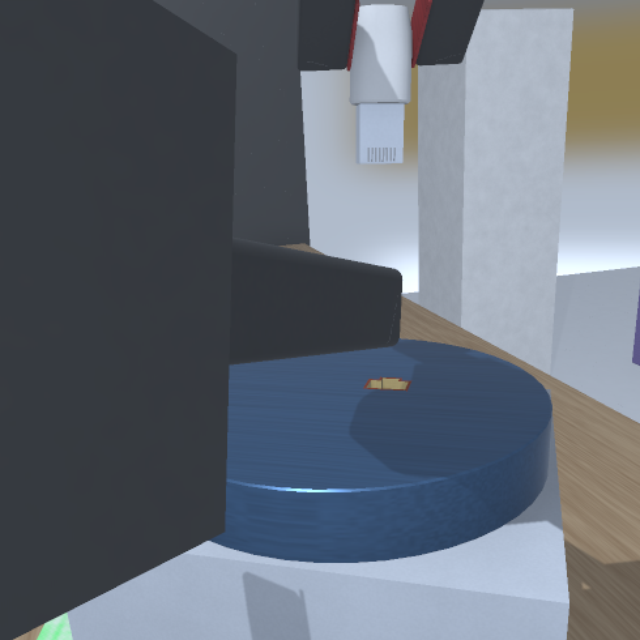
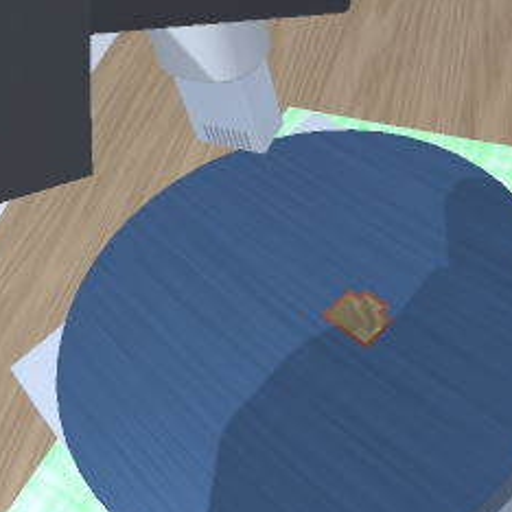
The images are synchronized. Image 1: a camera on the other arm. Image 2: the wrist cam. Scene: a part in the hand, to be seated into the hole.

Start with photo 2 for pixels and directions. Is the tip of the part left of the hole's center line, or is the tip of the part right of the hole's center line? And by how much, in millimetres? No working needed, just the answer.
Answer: 6.8 mm left

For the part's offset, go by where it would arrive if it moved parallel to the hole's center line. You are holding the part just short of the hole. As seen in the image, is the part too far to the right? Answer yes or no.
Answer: No

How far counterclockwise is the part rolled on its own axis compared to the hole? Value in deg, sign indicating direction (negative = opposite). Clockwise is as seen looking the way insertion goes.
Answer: 22

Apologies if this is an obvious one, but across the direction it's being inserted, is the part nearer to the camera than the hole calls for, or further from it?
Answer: nearer

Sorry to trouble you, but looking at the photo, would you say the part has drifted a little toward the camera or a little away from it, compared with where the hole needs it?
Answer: toward

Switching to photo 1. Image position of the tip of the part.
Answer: (379, 163)

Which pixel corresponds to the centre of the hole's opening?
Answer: (387, 384)

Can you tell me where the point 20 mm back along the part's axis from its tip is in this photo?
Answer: (380, 83)

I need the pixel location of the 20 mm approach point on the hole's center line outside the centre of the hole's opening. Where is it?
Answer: (386, 323)

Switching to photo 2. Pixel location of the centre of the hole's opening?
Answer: (357, 318)

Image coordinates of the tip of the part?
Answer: (241, 132)

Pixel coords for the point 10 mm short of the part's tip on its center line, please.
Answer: (224, 82)

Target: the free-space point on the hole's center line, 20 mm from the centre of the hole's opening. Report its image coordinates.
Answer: (338, 269)

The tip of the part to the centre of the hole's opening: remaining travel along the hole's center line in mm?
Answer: 66.6 mm

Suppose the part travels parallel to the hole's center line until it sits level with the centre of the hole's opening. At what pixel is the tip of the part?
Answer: (334, 343)

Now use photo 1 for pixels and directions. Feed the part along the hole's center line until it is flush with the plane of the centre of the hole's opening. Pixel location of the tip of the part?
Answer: (384, 393)
